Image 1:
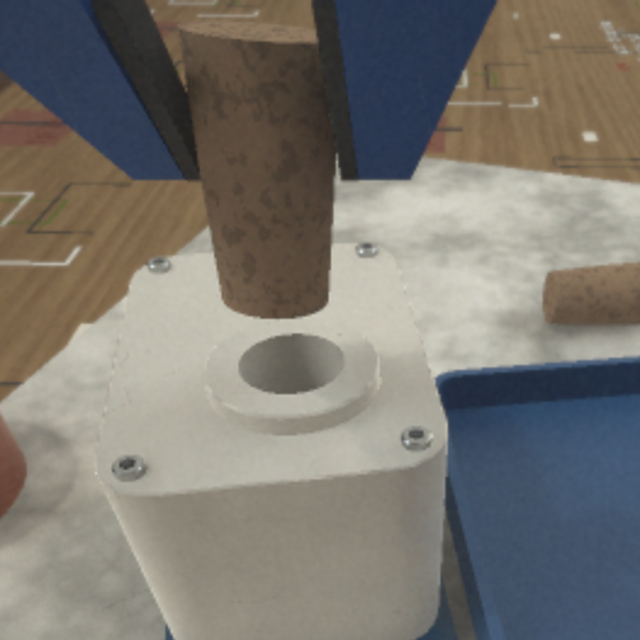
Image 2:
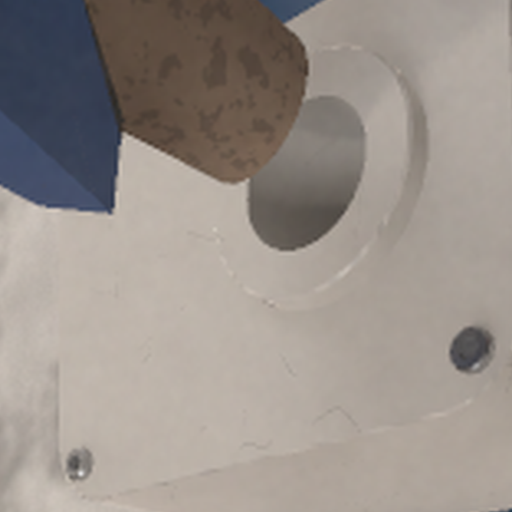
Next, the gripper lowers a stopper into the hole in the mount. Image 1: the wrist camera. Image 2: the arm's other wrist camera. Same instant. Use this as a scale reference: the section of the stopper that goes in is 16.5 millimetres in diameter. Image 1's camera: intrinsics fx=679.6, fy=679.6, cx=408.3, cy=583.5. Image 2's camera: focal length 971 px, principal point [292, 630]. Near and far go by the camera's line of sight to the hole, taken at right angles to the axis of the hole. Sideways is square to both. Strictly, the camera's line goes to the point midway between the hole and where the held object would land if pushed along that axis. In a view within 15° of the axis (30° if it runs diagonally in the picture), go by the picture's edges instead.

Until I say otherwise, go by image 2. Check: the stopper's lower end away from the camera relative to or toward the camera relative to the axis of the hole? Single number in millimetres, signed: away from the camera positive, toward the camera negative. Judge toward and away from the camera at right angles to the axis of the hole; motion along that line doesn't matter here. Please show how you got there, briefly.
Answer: Image 2: tip at [254, 109], hole at [303, 174]
Image 1: tip at [275, 297], hole at [291, 362]
Let g be the gap along the axis, d the offset away from image 2's camera, and s the offset downward in image 2
s ≈ -2.3 mm
In image 2 it looks 7.1 mm out along the axis: 0.73 g + 0.68 d + 0.01 s = 7.1
In image 1 it looks -0.8 mm across the axis (right is positive): 0.73 d - 0.68 s = -0.8
Solving: g = 12.8 mm, d = -3.2 mm
Answer: -3.2
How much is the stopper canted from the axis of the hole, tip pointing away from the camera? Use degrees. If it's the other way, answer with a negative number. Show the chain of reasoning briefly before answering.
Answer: If it were straight, the stopper would be seen about 51° from end-on
It's seen about 59° from end-on
Its back end leans 59 - 51 = 8° away from the camera, so its tip points toward the camera
Answer: -8
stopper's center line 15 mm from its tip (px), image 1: [268, 175]
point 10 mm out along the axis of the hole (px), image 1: [282, 302]
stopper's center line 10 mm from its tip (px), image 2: [173, 51]
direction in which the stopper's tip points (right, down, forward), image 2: [0.71, 0.15, 0.69]
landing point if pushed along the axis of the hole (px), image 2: [333, 166]
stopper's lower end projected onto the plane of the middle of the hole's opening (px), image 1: [288, 377]
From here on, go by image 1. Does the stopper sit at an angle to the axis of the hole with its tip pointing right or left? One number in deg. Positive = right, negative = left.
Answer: -6
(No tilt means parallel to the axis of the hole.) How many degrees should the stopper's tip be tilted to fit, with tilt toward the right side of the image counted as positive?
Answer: 6°
